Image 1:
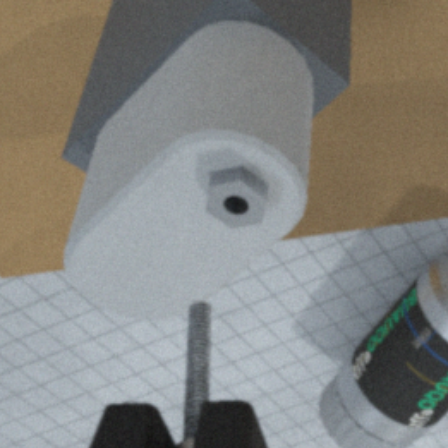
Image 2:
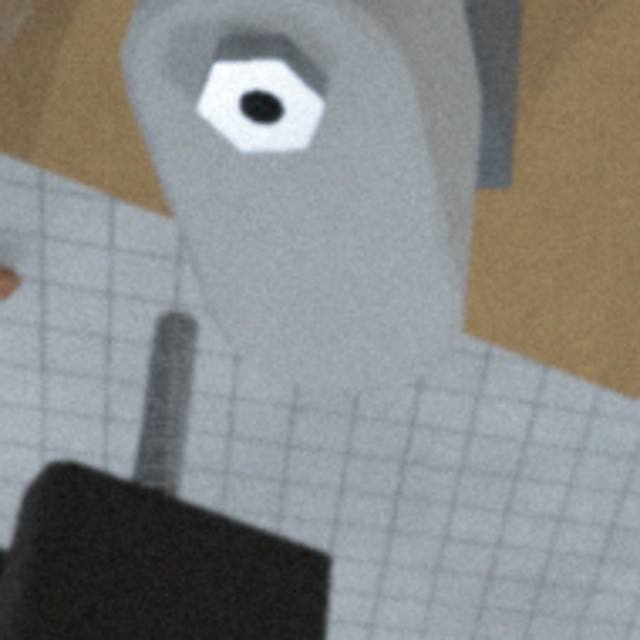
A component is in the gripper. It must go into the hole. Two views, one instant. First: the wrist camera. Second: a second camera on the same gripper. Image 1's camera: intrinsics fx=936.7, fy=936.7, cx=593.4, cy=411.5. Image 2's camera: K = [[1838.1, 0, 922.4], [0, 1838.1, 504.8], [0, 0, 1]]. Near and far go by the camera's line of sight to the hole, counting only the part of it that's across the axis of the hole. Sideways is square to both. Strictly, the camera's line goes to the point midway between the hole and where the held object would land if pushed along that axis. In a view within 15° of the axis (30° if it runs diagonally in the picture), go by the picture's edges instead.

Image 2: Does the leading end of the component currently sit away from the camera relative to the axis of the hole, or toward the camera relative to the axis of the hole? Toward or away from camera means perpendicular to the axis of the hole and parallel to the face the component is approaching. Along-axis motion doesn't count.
Away
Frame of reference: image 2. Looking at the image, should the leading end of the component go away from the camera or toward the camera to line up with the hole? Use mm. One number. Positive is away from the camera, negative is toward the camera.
-1.6
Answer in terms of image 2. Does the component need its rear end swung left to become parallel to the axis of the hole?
Yes
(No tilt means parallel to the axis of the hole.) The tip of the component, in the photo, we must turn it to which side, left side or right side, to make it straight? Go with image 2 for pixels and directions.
right
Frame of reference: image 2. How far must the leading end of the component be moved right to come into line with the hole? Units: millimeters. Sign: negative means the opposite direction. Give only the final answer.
2.4
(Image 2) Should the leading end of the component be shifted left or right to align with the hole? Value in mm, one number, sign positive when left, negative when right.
-2.4
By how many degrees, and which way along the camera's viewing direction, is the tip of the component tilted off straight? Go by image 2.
3° away from the camera
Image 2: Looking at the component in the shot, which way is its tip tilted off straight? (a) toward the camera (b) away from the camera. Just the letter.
b
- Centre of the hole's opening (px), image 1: [236, 205]
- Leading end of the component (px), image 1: [200, 307]
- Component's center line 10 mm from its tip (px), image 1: [198, 365]
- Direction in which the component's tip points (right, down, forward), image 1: [-0.21, -0.80, 0.57]
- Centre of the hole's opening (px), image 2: [261, 107]
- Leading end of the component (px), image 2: [177, 324]
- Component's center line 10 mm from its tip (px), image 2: [163, 427]
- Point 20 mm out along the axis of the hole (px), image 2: [224, 284]
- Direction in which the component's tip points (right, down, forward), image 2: [-0.18, -0.74, 0.65]
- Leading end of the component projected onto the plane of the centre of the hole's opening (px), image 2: [225, 114]
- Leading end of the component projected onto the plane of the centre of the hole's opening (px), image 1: [217, 196]
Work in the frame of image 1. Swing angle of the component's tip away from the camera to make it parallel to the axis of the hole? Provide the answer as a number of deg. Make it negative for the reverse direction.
1
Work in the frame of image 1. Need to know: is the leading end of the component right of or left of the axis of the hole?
Left
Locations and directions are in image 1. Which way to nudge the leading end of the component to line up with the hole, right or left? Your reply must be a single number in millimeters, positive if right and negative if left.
2.7
